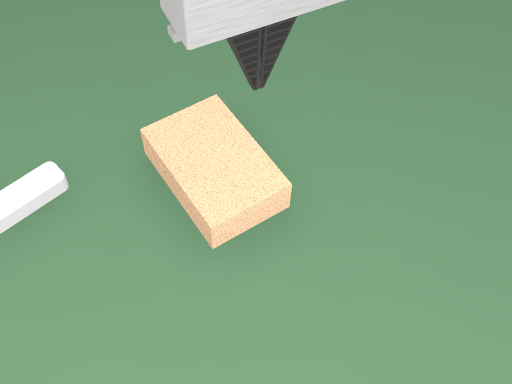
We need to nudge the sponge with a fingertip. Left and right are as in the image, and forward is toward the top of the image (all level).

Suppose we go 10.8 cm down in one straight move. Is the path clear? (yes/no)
no
